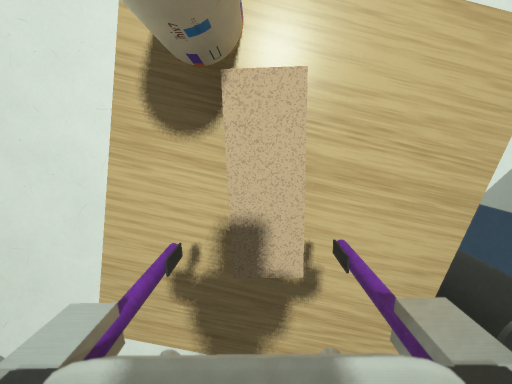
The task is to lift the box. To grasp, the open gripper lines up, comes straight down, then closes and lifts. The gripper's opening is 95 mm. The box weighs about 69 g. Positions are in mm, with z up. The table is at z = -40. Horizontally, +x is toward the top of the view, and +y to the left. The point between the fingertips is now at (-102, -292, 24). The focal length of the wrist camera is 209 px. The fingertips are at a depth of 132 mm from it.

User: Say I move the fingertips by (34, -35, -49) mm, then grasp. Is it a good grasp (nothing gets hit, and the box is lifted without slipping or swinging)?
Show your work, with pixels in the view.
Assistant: Open fingertips: (242, 183) and (359, 179)
Their height above the table: 15 mm
Way in: a finger hits the box at (241, 192).
Answer: No

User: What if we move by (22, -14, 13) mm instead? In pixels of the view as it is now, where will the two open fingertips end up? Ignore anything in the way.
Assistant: (196, 225) and (370, 221)

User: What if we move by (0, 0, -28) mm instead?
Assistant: (195, 231) and (319, 228)
